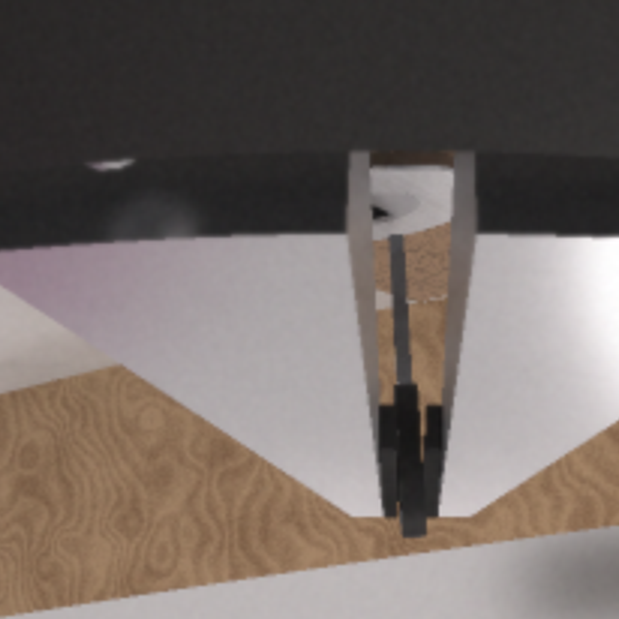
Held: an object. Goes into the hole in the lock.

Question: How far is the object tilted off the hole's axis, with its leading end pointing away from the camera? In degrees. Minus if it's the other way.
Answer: -2
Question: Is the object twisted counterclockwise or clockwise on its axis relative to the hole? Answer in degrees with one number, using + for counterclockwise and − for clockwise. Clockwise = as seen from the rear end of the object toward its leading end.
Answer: -27
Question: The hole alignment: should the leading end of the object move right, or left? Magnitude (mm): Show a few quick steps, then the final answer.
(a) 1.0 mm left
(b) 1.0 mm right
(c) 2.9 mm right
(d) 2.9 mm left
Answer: Leading end at [395, 236], hole at [369, 210]
Gap along the axis ≈ 1.6 mm
Pushed straight in, it lands at [394, 225]
Its miss has a component of 21.4 px right
Scale that way ≈ 7.47 px/mm
Offset = 21.4 / 7.47 = 2.9 mm
Answer: d
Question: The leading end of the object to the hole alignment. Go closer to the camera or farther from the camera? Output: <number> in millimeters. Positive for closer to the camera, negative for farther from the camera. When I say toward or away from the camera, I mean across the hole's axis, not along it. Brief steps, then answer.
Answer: Leading end at [395, 236], hole at [369, 210]
Gap along the axis ≈ 1.6 mm
Pushed straight in, it lands at [394, 225]
Its miss has a component of 19.0 px farther from the camera
Scale that way ≈ 2.13 px/mm
Offset = 19.0 / 2.13 = 8.9 mm
Answer: 8.9
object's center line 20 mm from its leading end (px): [403, 378]
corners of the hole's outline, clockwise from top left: [345, 207], [365, 201], [393, 213], [374, 219]
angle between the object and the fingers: 110°
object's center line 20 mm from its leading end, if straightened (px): [417, 375]
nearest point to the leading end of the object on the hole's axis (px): [371, 221]
